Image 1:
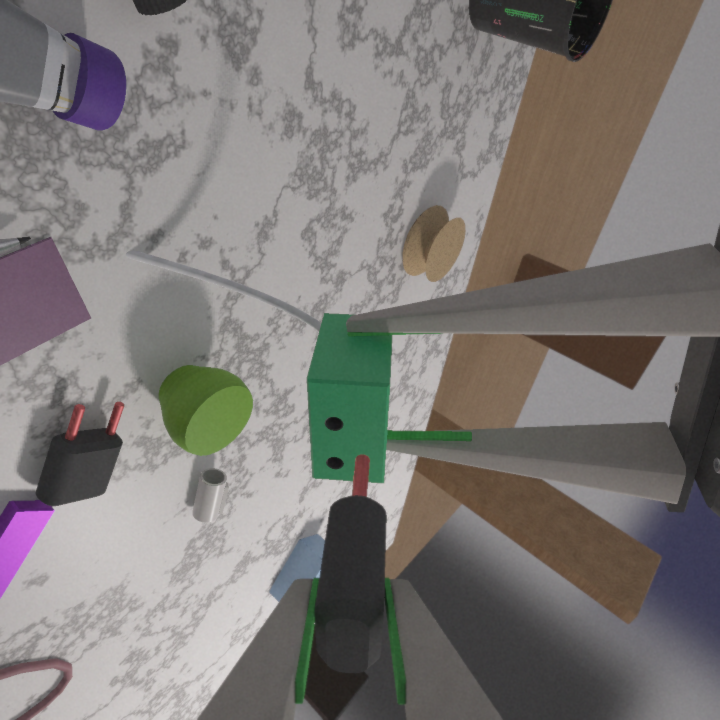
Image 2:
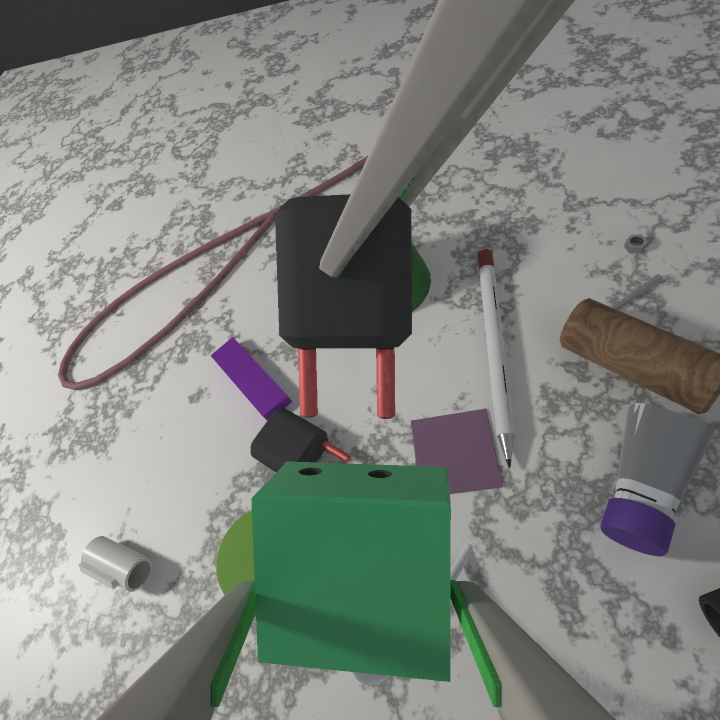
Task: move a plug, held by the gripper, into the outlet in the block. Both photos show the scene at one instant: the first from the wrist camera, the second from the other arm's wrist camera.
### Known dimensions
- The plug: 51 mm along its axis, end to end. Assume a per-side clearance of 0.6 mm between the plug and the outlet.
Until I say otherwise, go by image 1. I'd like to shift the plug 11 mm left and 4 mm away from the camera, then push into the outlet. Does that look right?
Yes. It's already straight, so go ahead.
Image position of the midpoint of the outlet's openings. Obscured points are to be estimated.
(334, 444)
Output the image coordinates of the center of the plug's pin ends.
(362, 479)
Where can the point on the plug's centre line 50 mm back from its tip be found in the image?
(347, 642)
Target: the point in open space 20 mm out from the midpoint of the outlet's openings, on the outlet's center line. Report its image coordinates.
(327, 488)
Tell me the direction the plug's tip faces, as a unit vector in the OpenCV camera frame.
[0.08, -0.57, 0.82]
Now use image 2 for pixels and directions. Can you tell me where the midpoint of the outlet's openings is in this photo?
(344, 472)
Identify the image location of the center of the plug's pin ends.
(347, 416)
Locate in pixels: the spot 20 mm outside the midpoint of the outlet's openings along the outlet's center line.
(343, 399)
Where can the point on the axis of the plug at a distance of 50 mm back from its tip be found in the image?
(342, 204)
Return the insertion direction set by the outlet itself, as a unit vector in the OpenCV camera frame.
[0.02, 0.99, 0.11]
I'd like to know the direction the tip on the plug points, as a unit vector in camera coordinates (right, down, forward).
[0.02, 0.99, 0.11]
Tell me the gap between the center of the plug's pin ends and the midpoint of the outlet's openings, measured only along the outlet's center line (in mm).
18 mm
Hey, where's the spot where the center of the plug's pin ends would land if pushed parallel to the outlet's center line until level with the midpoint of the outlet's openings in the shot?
(348, 487)
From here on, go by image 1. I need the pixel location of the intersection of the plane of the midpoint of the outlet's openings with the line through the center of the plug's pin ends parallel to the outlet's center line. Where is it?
(366, 440)
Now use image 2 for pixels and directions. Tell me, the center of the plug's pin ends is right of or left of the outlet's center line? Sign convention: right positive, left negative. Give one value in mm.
1
